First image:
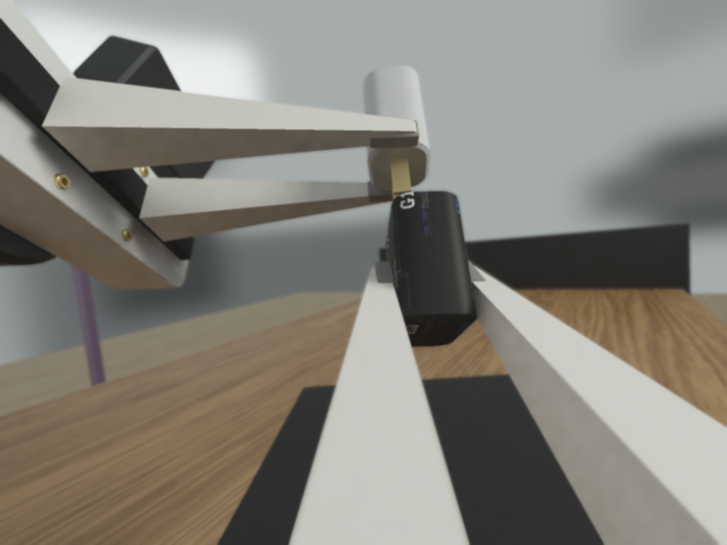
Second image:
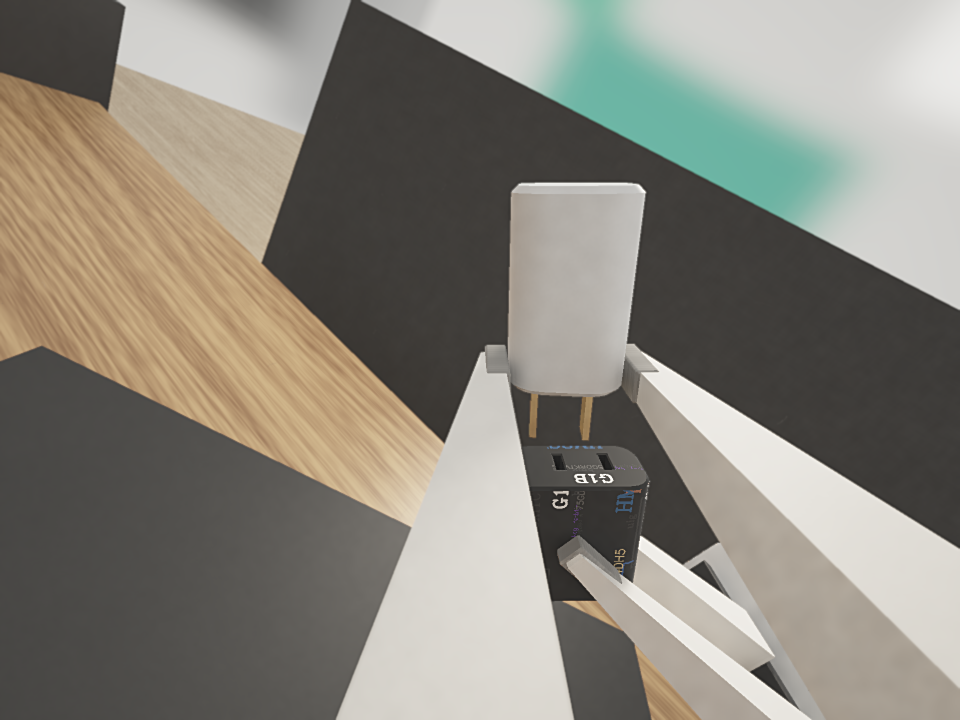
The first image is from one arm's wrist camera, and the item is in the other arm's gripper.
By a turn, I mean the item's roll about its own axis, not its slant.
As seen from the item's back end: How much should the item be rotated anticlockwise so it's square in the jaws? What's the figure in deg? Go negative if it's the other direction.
+7
